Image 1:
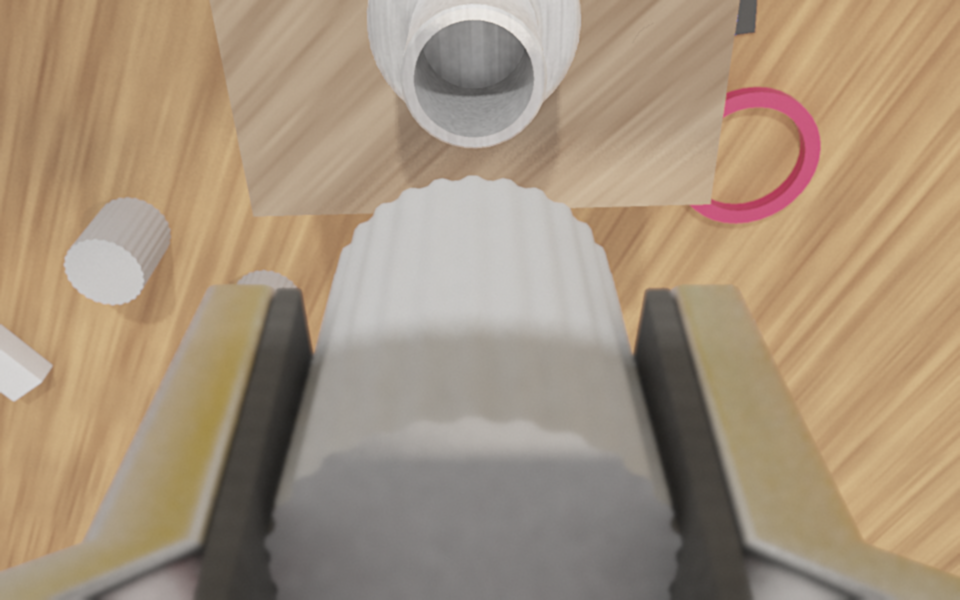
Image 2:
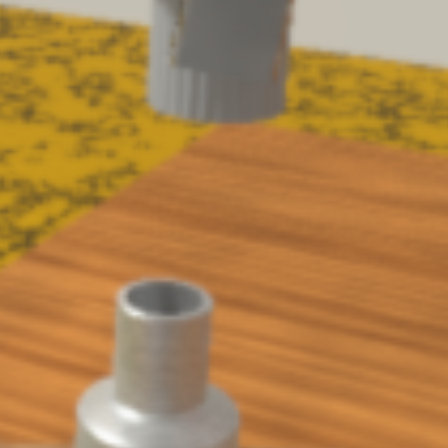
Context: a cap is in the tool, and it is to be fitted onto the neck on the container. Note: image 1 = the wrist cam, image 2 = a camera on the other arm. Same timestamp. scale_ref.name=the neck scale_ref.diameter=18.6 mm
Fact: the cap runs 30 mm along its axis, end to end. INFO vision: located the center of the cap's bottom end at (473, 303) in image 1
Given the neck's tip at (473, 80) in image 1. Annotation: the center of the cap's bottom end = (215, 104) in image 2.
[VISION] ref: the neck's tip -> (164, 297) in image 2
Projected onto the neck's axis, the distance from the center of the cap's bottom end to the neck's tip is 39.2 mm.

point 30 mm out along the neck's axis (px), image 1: (474, 185)
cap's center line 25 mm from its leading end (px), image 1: (473, 513)
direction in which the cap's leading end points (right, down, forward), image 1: [0.00, -0.56, 0.83]
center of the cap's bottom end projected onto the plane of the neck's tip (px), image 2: (203, 299)
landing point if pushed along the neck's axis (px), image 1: (473, 136)
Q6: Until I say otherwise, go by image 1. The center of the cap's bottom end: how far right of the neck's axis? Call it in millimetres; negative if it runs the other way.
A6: 0
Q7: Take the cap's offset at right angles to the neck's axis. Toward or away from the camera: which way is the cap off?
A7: Away from the camera
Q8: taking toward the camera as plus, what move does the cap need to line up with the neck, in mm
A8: +7 mm
